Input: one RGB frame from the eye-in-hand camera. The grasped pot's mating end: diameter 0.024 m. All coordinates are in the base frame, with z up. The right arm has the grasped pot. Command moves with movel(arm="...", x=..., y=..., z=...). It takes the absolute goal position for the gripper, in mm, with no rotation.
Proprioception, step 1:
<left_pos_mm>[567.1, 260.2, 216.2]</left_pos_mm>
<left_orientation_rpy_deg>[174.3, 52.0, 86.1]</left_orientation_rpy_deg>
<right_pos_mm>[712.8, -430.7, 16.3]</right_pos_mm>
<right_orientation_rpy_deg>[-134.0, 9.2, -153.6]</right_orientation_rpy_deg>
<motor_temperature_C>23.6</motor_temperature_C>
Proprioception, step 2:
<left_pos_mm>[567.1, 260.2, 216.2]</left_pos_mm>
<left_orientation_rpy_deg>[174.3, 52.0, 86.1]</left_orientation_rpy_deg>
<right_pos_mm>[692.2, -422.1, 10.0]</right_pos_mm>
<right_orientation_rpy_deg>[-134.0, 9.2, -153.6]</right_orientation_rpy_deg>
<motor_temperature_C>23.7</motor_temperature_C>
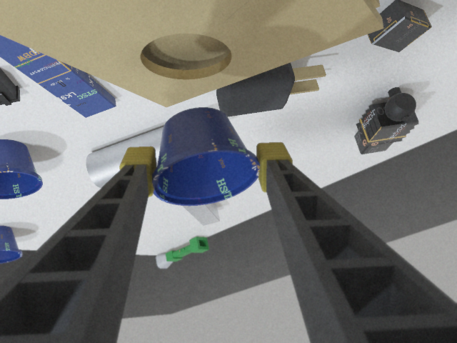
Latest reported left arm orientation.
[174.3, 52.0, 86.1]
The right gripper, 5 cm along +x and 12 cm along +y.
movel(arm="right", x=742.2, y=-302.1, z=10.0)
